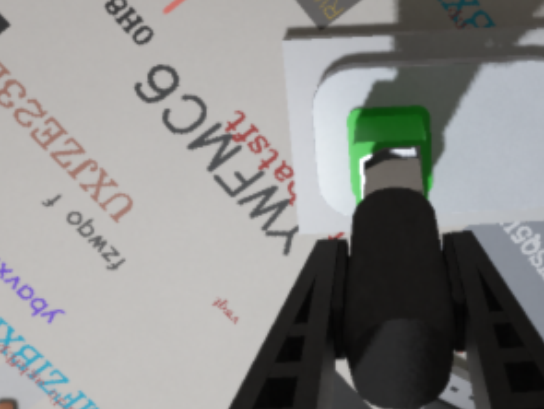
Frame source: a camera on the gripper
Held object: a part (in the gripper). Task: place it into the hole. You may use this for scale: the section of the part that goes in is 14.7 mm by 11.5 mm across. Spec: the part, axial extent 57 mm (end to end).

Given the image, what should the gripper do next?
It's lined up and straight, so slide it straight in.

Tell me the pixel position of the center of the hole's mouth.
x=391, y=182

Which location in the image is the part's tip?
x=392, y=191

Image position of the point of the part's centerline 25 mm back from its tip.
x=395, y=248

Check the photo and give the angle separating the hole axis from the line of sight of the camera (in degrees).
24
